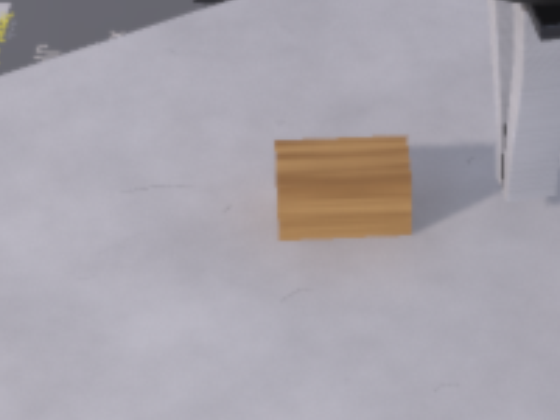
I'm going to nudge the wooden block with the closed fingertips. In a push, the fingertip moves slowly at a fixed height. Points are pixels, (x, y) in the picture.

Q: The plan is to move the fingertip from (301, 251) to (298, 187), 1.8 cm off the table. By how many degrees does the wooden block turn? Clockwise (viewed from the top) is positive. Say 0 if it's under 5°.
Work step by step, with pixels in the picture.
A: In the picture, it goes mostly up.
The center of mass is at (343, 187). Projected to the push's height, it's at (342, 177).
The push's line passes left of the center of mass.
Pushing up, left of the center of mass, turns it clockwise.
Answer: 32
